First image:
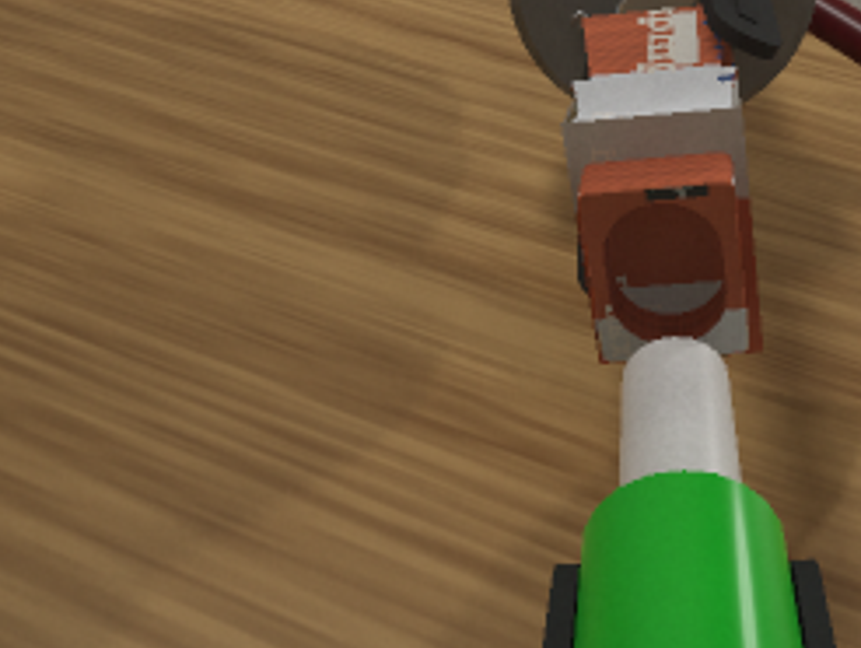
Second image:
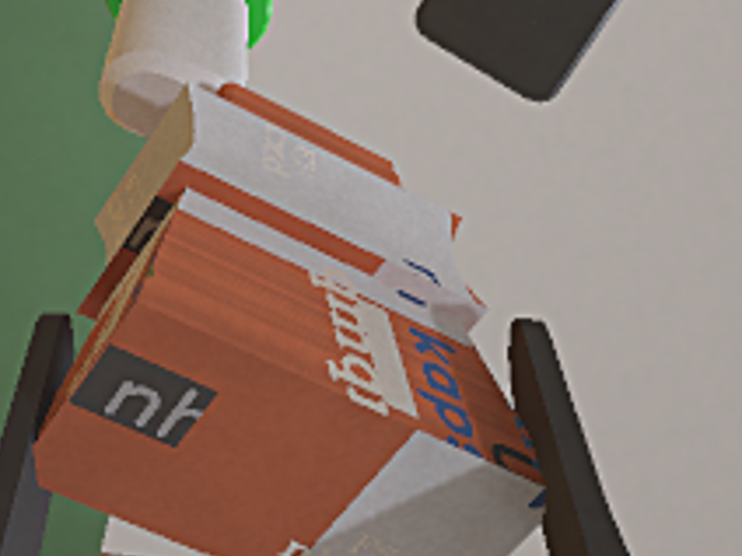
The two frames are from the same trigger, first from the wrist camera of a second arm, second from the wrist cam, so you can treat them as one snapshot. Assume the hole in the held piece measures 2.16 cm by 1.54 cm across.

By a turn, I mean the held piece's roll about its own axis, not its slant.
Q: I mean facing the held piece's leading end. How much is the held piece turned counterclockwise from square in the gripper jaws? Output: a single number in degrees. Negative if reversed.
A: 32
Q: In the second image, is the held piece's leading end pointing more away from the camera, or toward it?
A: away
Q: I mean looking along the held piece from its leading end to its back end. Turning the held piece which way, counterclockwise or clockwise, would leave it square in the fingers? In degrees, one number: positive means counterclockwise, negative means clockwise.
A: -32
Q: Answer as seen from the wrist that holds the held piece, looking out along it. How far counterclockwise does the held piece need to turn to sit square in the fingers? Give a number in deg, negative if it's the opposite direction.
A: 32
